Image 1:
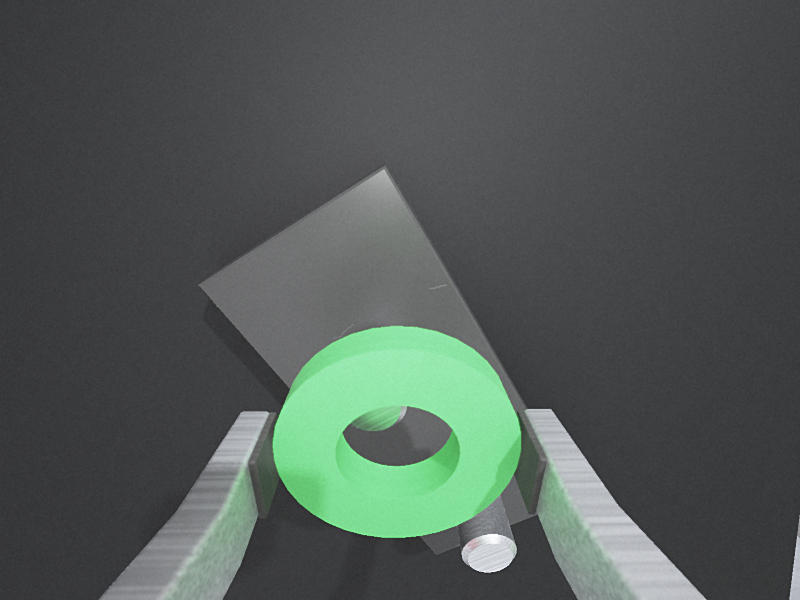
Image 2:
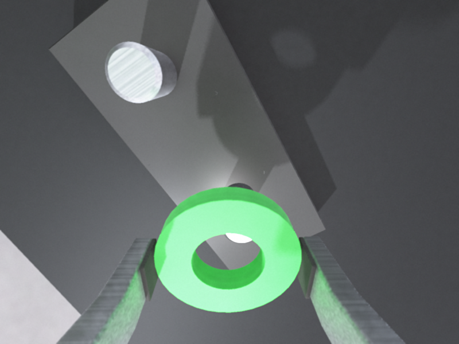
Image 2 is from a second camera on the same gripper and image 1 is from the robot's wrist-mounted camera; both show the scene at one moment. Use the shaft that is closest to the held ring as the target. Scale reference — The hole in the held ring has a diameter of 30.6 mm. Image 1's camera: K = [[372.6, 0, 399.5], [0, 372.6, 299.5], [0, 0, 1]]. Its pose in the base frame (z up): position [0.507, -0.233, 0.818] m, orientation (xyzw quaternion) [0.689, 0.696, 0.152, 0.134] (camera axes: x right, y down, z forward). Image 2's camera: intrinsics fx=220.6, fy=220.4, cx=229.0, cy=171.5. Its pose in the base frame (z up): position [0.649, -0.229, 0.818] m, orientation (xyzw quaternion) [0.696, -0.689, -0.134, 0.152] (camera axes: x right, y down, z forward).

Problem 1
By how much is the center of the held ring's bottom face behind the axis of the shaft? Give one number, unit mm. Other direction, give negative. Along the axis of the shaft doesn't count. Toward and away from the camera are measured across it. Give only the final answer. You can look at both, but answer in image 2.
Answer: 1.5

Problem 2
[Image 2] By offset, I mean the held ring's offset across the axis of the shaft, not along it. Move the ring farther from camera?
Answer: No

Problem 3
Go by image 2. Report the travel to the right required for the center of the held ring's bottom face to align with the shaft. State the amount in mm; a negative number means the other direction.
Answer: 7.3

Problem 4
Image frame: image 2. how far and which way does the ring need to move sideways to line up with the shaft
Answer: 7.3 mm right
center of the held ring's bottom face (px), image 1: [397, 424]
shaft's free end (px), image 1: [372, 409]
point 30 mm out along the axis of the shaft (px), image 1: [366, 499]
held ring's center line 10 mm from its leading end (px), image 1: [397, 453]
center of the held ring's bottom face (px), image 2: [227, 245]
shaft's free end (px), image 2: [242, 229]
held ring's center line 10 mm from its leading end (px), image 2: [228, 261]
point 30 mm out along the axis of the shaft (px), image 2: [248, 281]
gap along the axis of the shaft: 8.9 mm
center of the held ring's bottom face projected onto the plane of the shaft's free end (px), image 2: [227, 232]
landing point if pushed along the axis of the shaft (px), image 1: [396, 403]
